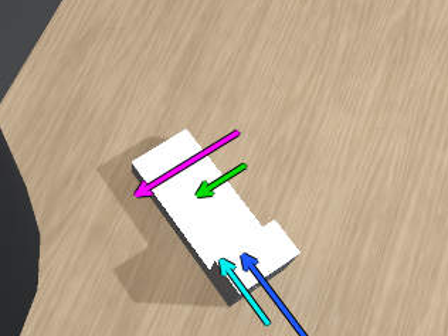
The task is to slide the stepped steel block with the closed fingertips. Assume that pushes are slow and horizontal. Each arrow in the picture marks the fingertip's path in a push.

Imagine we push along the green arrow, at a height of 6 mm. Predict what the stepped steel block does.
It slides, and turns counterclockwise by about 20° (seen from above).
